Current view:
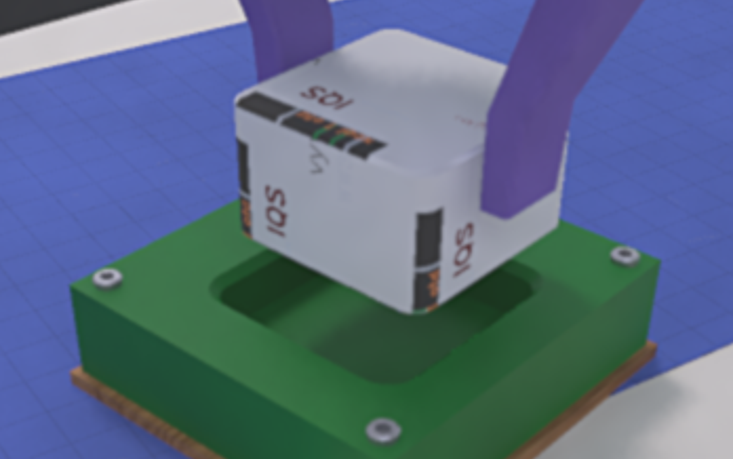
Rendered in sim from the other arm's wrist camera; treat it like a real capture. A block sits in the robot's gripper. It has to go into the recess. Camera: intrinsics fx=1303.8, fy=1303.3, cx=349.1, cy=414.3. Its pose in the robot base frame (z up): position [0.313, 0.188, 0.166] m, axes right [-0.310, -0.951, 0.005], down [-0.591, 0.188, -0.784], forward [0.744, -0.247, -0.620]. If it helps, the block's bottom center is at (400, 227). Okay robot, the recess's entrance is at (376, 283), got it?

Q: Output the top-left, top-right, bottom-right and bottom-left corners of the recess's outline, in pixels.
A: (207, 288), (365, 201), (543, 279), (391, 385)

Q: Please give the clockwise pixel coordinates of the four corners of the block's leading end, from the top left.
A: (237, 232), (386, 152), (560, 223), (416, 319)

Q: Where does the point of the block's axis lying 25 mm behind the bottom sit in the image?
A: (404, 109)

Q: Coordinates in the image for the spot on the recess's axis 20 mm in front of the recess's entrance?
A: (378, 195)

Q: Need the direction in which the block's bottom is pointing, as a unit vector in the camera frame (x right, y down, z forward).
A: [-0.01, 0.78, 0.62]

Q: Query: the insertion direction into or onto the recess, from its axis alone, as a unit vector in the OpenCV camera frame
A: [-0.01, 0.78, 0.62]

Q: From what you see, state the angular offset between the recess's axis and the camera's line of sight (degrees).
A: 57°

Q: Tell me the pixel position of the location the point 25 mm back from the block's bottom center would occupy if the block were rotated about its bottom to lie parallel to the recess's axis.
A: (404, 109)

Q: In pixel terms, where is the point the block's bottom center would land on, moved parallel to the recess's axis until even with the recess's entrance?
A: (398, 279)

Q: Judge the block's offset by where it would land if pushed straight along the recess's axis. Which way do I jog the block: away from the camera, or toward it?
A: toward

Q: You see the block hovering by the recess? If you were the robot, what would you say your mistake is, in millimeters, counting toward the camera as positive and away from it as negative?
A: -2.0 mm

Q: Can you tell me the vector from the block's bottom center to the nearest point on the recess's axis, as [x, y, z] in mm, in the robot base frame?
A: [-0.4, 4.7, 0.0]

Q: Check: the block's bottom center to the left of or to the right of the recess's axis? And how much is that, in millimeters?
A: Right, 4.3 mm

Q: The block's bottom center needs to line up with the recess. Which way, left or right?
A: Left

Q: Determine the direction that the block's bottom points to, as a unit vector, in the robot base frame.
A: [0.00, 0.00, -1.00]
